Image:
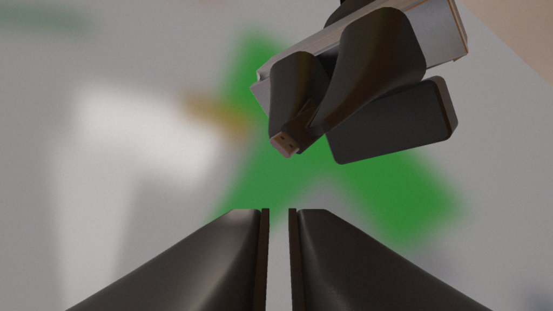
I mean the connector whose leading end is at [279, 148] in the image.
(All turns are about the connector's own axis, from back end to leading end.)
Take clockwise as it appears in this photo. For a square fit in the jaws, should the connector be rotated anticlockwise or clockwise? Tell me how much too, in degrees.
28° clockwise
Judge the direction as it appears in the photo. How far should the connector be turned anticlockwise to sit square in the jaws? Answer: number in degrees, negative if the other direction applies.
-28
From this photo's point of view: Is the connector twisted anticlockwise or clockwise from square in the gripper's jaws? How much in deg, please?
28° anticlockwise
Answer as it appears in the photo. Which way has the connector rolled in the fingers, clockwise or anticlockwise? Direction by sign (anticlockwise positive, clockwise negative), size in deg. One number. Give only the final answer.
+28
